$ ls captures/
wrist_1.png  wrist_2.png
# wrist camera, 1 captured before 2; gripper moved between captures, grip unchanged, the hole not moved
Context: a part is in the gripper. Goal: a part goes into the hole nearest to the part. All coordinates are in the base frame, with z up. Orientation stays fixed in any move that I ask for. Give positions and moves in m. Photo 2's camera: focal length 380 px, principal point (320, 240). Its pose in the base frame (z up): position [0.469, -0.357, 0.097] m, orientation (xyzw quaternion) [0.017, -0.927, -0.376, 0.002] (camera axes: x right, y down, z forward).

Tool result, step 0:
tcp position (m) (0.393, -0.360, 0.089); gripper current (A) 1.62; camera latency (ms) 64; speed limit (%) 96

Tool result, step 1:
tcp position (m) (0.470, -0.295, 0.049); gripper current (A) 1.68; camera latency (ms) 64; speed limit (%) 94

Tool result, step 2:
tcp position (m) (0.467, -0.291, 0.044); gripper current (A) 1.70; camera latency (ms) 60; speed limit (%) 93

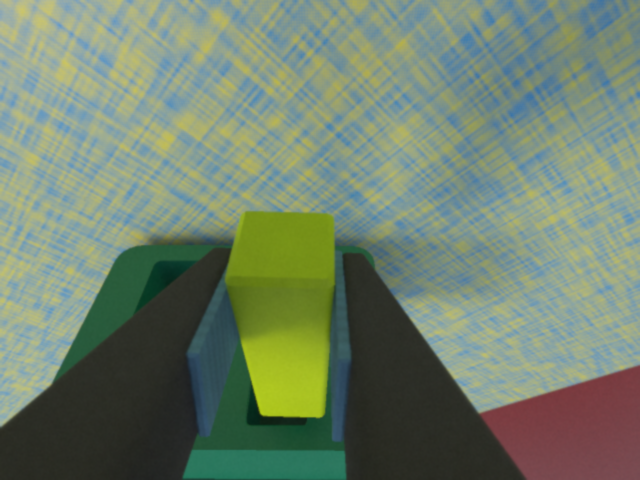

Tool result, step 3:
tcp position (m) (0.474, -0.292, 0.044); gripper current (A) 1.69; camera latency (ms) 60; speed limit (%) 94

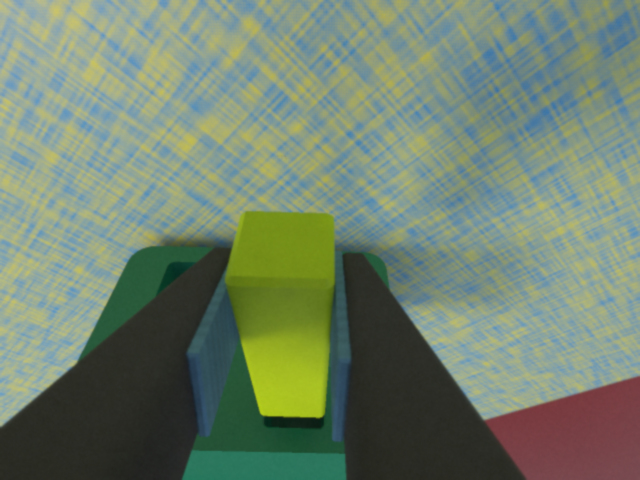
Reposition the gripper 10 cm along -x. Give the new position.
(0.374, -0.292, 0.044)
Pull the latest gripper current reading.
1.69 A
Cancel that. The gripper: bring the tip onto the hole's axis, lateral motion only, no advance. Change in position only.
(0.000, 0.000, -0.002)
